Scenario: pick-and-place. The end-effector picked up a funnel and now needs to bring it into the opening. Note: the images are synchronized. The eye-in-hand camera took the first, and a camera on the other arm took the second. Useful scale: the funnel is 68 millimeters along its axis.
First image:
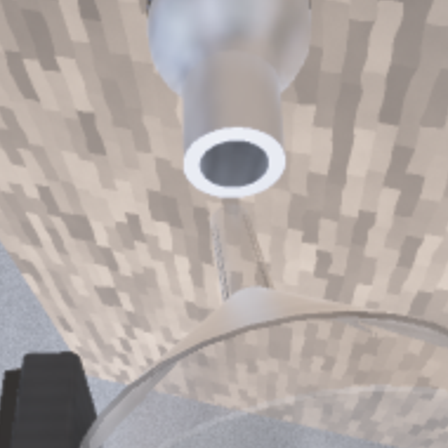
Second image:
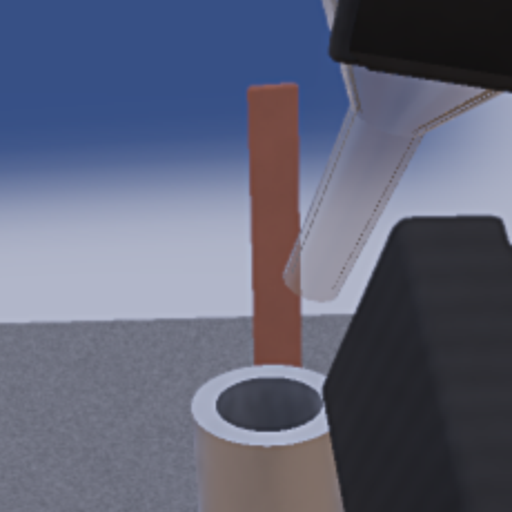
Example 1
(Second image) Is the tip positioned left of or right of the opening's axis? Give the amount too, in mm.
right, 5.6 mm

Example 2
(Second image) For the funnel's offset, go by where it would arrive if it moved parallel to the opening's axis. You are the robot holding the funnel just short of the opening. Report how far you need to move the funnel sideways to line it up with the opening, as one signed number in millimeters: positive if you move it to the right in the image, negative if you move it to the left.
-5.6 mm
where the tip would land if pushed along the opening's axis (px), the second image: [311, 398]
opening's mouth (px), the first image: [234, 165]
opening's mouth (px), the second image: [268, 403]
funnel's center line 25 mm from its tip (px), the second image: [390, 113]
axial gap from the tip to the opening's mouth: 17.0 mm
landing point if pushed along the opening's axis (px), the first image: [227, 145]

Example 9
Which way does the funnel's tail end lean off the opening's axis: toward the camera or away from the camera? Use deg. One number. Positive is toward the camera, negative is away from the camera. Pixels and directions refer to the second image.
8

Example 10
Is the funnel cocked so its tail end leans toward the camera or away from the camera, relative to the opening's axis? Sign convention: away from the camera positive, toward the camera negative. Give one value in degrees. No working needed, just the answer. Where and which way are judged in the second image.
-8
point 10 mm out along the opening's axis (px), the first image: [235, 207]
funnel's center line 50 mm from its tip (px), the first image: [281, 429]
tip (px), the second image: [310, 284]
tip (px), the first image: [230, 221]

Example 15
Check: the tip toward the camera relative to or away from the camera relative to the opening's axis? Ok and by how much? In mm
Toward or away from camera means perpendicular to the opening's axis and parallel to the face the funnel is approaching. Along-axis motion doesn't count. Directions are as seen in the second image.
away, 1.1 mm

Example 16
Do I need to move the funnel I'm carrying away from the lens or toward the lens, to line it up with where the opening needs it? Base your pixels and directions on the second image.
I need to move it toward the lens.
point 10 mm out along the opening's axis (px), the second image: [266, 337]

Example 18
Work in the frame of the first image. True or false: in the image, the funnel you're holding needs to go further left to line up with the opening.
False

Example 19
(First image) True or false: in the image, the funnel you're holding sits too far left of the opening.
True

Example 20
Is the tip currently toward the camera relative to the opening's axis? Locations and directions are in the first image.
yes

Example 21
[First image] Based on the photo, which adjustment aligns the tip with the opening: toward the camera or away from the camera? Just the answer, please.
away
